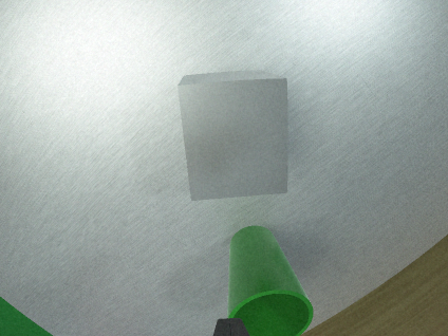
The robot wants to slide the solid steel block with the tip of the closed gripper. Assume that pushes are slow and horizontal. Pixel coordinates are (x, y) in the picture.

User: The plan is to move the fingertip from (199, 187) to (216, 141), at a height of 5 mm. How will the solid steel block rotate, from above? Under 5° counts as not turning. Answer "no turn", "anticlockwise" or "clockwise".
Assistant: no turn
